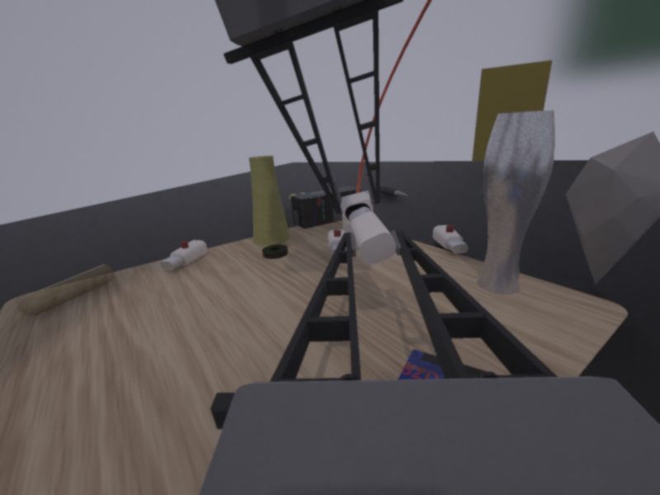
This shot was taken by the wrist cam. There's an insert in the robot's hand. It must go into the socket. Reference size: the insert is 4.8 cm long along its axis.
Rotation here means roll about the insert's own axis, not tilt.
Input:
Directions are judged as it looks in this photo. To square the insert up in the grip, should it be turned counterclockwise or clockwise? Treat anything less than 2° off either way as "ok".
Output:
Clockwise
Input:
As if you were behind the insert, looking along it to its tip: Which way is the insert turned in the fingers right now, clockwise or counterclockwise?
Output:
Counterclockwise
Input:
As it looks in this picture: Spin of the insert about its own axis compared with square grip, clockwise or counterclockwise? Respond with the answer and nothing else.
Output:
Counterclockwise
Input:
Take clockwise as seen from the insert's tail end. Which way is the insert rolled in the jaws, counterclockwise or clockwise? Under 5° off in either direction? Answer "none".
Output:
Counterclockwise
